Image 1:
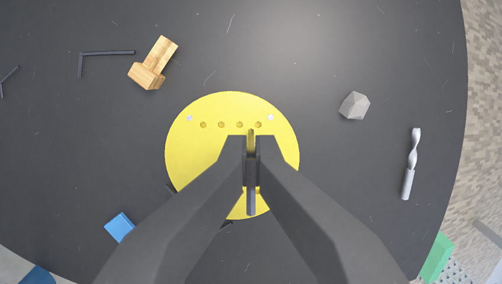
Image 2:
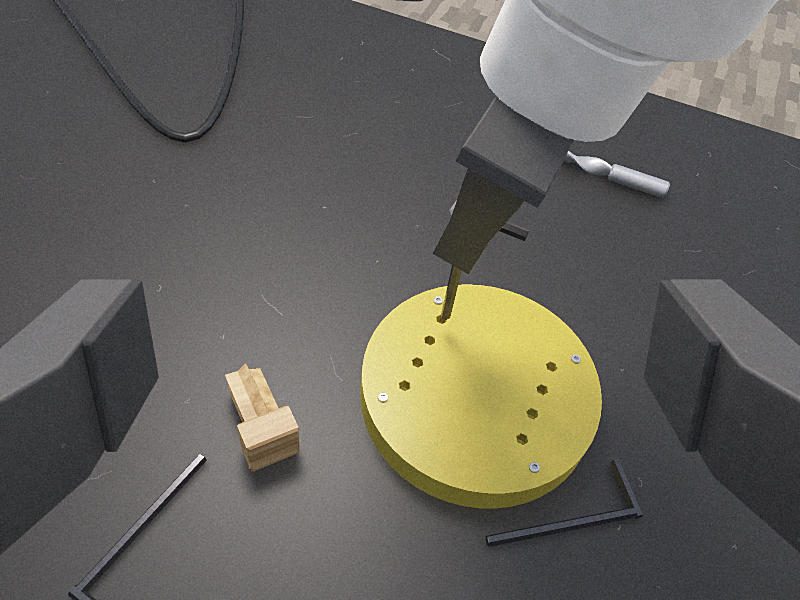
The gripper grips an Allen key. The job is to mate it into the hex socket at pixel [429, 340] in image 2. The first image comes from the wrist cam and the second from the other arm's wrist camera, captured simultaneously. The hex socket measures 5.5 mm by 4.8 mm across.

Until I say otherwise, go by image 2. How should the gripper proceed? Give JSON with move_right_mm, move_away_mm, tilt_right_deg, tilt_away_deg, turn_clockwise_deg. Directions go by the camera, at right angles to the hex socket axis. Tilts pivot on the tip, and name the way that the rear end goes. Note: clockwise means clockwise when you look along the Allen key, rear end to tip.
{"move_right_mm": -4.6, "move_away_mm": -7.6, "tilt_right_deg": 0, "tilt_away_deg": 0, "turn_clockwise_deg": 0}
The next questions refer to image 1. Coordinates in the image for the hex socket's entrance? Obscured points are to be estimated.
(239, 124)
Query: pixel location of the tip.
(251, 131)
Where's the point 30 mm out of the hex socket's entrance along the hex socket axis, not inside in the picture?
(237, 133)
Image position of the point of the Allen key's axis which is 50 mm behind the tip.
(251, 152)
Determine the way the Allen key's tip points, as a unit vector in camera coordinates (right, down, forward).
[0.00, -0.25, 0.97]
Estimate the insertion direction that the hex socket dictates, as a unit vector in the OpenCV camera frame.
[0.00, -0.25, 0.97]
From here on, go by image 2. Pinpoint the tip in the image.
(445, 316)
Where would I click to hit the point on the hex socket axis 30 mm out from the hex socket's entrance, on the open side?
(438, 300)
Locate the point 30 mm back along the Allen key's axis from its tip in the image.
(455, 274)
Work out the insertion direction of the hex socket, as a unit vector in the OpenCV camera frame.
[-0.09, 0.61, 0.79]
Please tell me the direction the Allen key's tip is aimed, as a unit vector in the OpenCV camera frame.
[-0.09, 0.61, 0.79]
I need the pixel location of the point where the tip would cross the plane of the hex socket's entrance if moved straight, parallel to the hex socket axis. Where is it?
(442, 329)
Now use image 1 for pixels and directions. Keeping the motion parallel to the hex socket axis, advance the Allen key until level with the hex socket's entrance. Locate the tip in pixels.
(251, 128)
